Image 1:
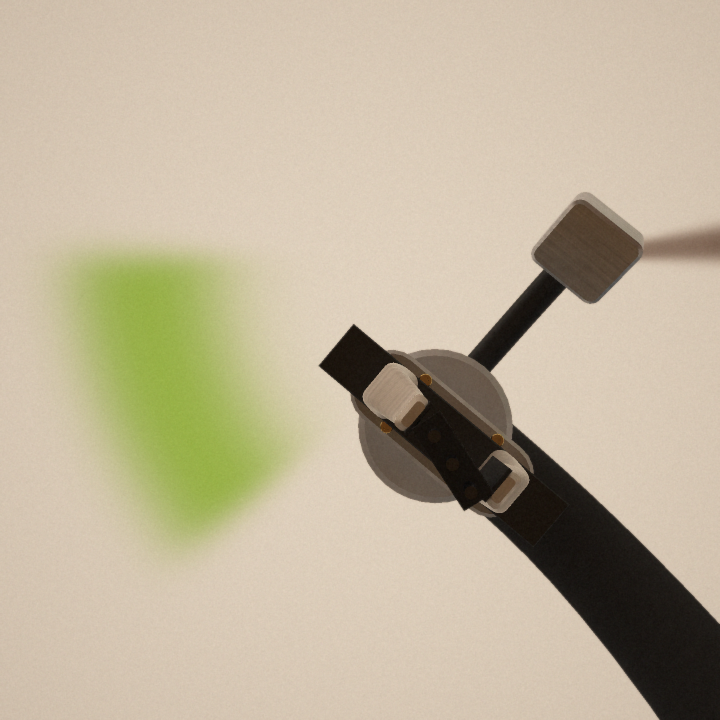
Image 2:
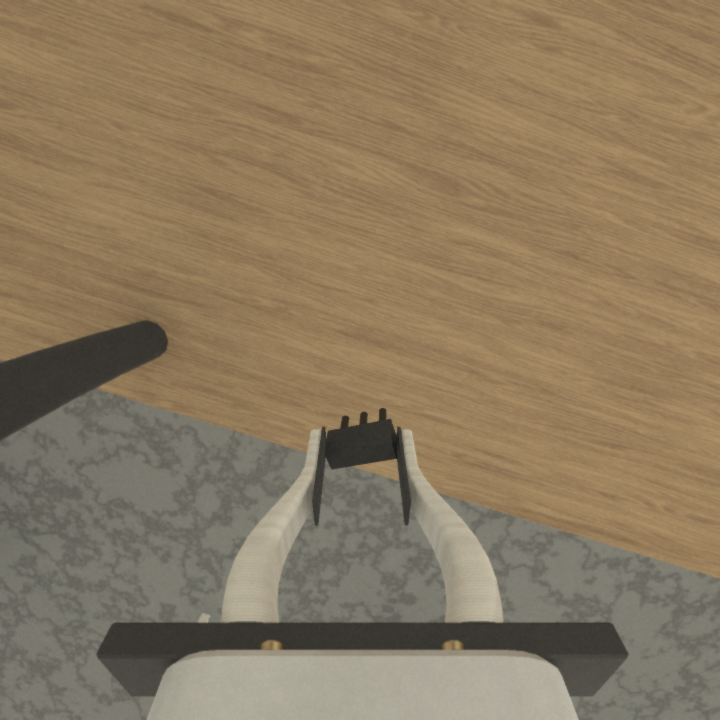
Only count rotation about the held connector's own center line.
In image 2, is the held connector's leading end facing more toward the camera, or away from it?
Away
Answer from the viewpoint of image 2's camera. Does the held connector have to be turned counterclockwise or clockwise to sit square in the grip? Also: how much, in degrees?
Clockwise, 17°
